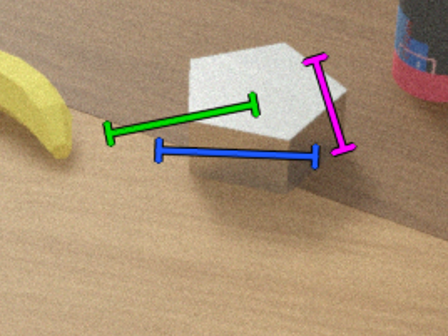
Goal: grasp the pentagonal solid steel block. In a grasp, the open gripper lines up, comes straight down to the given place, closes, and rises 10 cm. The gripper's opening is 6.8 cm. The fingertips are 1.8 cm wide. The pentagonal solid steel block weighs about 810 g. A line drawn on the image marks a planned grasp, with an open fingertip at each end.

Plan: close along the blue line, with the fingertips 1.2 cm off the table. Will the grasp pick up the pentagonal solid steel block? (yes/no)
no
